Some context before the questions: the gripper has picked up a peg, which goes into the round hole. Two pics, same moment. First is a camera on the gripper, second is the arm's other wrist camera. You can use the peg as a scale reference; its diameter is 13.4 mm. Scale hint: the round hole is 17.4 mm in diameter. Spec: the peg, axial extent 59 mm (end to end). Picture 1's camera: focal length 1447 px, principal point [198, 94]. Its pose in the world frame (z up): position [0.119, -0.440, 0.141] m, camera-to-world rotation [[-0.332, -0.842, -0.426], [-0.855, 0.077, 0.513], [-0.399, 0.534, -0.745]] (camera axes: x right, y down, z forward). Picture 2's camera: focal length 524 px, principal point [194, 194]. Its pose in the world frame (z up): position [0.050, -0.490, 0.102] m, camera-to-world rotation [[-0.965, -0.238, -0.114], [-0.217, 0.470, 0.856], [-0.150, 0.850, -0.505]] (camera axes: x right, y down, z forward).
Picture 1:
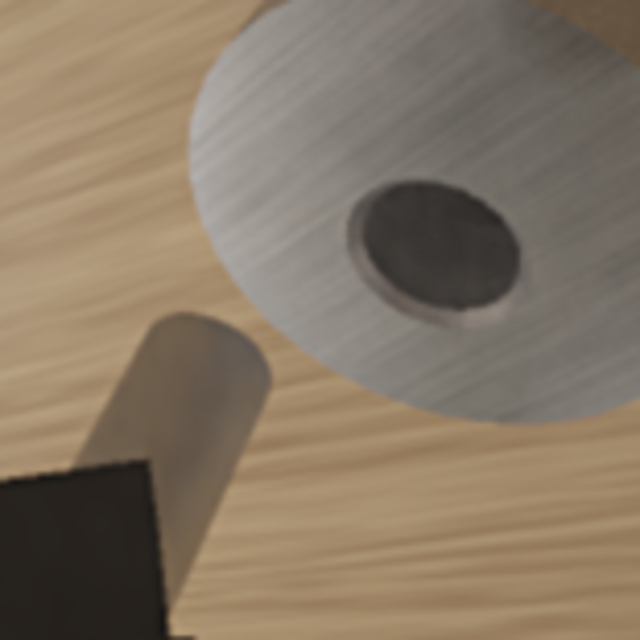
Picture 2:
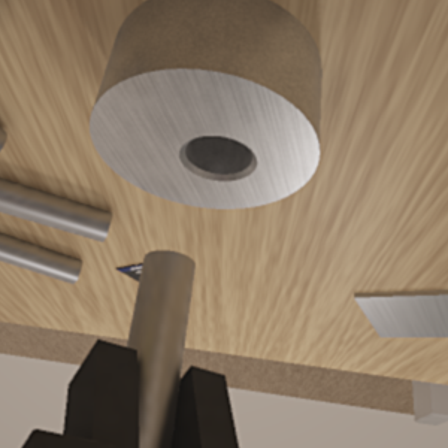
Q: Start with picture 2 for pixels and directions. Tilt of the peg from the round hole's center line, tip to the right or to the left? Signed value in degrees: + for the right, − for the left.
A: -1.3

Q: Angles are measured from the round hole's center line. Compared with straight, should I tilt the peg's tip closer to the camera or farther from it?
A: Closer to the camera.

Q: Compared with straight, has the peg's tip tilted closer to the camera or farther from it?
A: Farther from the camera.

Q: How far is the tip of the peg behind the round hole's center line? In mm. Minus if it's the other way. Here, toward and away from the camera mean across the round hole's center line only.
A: 14

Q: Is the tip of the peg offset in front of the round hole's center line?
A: No
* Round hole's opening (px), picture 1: [436, 255]
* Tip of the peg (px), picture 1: [207, 364]
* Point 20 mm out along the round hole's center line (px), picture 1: [378, 384]
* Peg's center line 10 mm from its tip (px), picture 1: [169, 439]
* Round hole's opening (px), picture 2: [217, 159]
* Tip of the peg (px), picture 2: [169, 262]
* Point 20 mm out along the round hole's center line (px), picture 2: [207, 229]
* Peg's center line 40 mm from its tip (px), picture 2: [141, 431]
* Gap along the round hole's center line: 24 mm
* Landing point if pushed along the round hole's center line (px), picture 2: [184, 183]
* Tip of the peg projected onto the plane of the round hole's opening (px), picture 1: [293, 217]
